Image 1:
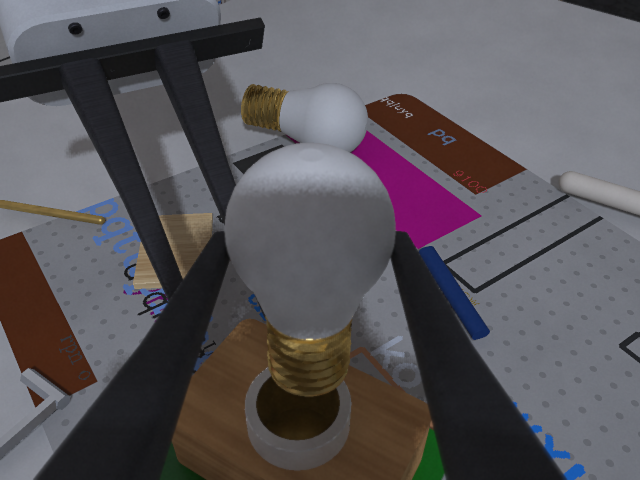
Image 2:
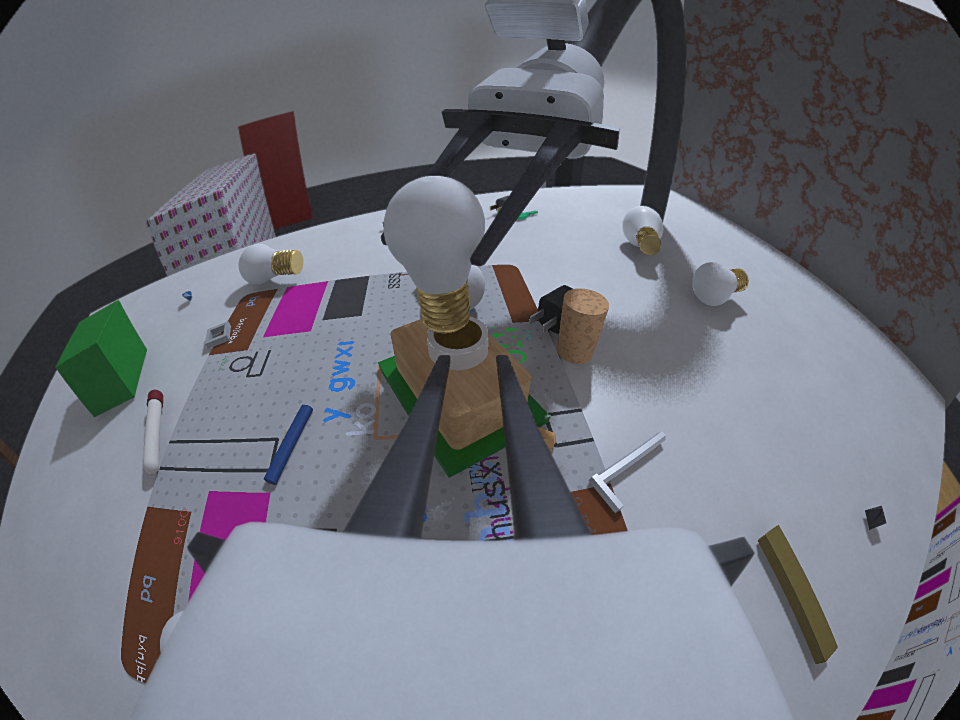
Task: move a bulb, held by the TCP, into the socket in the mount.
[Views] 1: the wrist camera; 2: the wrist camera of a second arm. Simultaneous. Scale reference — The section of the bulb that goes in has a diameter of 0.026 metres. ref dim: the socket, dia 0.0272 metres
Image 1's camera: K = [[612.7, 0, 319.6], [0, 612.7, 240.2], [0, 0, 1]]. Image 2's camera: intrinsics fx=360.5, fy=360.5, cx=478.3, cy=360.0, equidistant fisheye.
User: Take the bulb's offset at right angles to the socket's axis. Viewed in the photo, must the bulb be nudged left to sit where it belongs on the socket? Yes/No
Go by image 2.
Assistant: No
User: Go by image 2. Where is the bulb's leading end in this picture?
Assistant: [446, 318]
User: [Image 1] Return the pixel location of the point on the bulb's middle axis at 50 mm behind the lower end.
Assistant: [310, 241]
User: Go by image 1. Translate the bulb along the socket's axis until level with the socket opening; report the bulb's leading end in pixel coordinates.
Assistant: [308, 388]
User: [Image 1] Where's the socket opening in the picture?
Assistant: [298, 401]
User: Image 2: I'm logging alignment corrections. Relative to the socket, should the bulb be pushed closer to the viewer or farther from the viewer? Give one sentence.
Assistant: It should be pushed farther from the viewer.
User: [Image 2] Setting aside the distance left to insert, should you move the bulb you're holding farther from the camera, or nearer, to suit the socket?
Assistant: Farther
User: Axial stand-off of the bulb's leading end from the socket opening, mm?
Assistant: 12.7 mm
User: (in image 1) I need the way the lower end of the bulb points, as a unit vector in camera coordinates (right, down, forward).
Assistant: [-0.02, 0.79, 0.61]
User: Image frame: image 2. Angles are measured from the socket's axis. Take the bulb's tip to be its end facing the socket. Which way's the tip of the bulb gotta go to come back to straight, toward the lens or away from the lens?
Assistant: Toward
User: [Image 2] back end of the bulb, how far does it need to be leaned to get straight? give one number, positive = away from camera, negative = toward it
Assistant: +4.1°
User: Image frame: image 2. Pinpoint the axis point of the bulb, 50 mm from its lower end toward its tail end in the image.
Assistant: [435, 234]
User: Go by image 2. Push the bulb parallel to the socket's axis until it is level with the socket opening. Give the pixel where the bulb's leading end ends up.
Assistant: [447, 336]
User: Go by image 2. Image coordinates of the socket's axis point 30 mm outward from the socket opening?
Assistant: [455, 287]
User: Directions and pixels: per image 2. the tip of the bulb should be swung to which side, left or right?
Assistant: left
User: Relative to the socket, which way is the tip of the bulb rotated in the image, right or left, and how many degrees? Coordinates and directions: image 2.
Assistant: Right, 3.2 degrees
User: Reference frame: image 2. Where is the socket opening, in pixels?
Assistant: [457, 333]
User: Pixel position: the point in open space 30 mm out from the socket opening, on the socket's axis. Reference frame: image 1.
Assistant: [296, 345]
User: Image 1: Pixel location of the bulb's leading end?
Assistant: [308, 365]
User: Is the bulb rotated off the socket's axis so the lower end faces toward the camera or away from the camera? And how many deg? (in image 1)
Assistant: toward, 5.1°
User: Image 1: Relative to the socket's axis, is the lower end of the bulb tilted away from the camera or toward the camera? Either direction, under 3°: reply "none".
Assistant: toward
